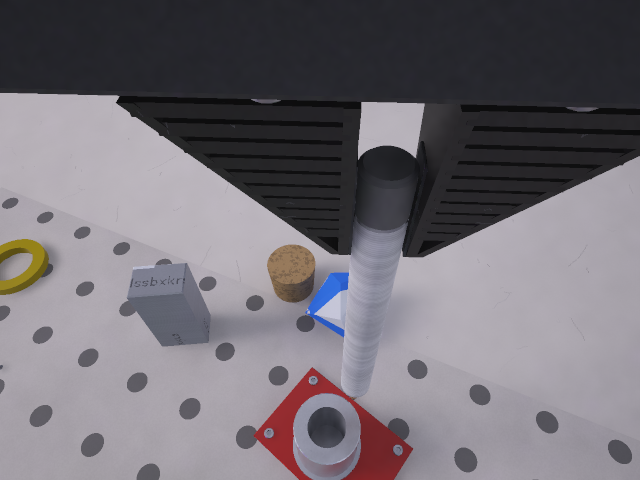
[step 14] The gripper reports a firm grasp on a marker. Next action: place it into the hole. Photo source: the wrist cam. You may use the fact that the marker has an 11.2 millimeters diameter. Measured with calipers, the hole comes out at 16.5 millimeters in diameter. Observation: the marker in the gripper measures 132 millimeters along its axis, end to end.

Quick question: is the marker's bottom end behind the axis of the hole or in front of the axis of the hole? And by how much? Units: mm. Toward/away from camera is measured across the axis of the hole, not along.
10.4 mm behind

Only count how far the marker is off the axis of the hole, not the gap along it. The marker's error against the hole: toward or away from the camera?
Away

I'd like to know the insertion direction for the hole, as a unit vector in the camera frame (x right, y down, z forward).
[0.00, 0.61, 0.79]

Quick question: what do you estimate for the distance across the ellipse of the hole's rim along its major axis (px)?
41

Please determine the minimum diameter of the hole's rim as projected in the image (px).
39

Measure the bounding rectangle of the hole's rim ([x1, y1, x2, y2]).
[307, 406, 346, 448]

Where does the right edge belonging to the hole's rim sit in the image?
(346, 429)

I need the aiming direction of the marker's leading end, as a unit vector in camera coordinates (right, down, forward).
[0.00, 0.61, 0.79]

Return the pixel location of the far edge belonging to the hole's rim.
(329, 407)

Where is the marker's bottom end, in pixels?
(352, 398)

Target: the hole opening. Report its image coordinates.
(326, 426)

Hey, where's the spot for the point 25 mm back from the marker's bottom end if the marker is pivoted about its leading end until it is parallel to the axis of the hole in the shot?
(356, 377)

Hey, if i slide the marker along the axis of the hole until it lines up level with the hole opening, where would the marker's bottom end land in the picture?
(351, 404)

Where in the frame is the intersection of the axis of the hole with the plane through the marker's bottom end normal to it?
(326, 421)

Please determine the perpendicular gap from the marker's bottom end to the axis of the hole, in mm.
14.3
